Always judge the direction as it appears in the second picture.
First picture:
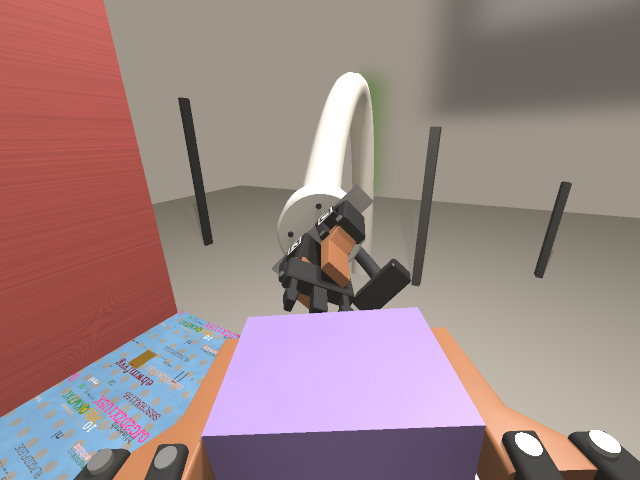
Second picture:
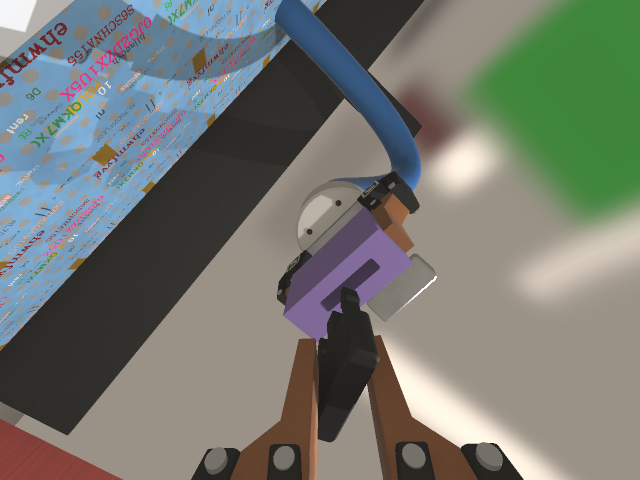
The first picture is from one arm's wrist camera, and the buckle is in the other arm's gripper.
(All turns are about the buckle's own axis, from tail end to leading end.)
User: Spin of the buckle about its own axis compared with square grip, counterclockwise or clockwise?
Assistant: Clockwise

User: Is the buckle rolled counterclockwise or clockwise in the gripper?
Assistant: Clockwise
